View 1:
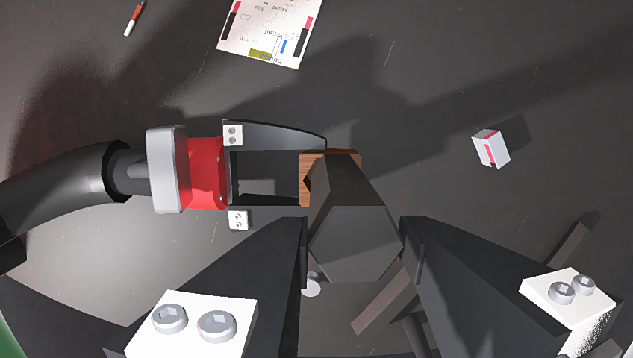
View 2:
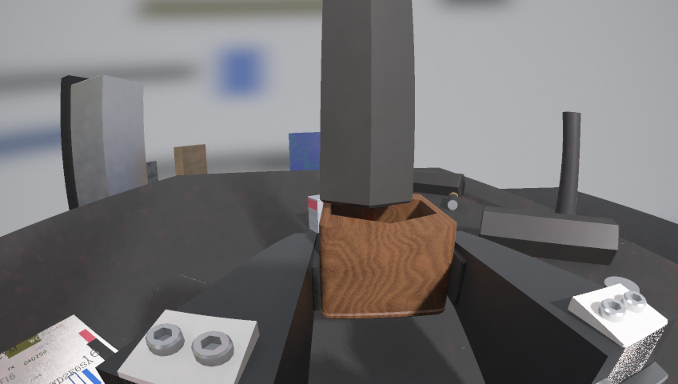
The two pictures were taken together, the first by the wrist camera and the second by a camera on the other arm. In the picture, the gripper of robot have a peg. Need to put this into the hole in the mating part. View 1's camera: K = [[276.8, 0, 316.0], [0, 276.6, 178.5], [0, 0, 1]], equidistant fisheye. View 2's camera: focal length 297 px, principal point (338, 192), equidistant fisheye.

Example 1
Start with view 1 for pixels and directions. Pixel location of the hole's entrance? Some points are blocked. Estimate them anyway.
(329, 181)
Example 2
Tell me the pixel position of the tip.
(336, 174)
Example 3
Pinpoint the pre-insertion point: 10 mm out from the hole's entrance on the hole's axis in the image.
(330, 184)
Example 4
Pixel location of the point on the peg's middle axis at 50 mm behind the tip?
(341, 192)
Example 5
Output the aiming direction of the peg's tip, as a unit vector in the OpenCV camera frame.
[0.00, -0.25, 0.97]
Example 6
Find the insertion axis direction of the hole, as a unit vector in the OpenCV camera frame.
[0.03, -0.24, 0.97]
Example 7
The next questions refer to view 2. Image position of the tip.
(364, 198)
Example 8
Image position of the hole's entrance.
(380, 206)
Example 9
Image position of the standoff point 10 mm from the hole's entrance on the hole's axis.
(381, 180)
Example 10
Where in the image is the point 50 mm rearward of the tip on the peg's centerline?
(366, 72)
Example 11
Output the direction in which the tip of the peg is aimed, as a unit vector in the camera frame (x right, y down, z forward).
[-0.01, 0.99, 0.16]
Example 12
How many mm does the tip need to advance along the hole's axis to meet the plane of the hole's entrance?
2.2 mm
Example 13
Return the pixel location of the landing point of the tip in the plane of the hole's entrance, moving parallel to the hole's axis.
(364, 203)
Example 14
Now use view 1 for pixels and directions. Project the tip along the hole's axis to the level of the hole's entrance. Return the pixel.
(336, 173)
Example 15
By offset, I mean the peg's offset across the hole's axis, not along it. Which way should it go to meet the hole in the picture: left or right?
Left
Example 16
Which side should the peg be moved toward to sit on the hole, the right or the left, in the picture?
left
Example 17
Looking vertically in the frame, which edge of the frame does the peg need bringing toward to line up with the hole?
The bottom edge
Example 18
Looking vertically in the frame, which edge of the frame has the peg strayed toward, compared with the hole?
The top edge
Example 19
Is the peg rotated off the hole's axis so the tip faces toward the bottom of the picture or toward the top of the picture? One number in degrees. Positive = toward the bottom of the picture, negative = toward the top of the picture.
-1
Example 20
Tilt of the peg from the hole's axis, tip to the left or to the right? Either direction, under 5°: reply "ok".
ok
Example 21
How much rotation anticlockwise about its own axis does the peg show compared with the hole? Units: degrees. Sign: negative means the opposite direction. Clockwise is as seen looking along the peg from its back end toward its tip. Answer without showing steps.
0
